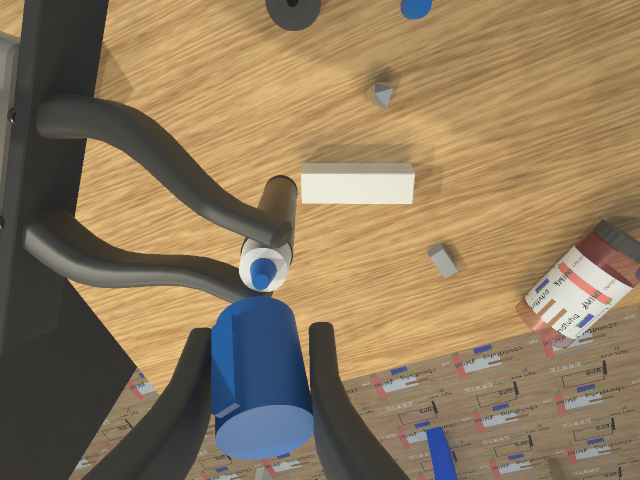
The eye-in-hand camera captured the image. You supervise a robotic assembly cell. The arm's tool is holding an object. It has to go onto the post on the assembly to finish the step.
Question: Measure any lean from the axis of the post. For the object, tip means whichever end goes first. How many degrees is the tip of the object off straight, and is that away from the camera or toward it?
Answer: 14.8°, toward the camera
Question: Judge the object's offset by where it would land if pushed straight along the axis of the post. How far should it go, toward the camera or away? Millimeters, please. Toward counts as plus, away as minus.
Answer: +5.4 mm
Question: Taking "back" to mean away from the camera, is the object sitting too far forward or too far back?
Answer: too far back
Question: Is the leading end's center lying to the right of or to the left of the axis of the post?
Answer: right
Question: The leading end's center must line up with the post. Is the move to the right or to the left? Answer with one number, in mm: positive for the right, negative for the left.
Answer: -1.1
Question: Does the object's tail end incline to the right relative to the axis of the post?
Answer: yes
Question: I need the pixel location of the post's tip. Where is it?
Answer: [260, 282]
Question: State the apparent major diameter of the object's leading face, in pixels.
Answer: 80
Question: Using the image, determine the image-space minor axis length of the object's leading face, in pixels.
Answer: 53
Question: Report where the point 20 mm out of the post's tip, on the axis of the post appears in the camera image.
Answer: [252, 320]
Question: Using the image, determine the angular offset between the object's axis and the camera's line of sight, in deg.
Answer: 48.1
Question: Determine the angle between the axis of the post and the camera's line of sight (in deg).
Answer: 26.2
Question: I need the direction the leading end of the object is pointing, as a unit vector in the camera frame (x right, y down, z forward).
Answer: [-0.20, -0.59, 0.78]
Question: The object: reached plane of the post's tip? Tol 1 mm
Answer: no
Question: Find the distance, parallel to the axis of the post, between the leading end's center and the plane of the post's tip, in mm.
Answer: 12.4 mm
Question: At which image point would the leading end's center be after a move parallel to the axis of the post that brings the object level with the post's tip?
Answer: [260, 300]
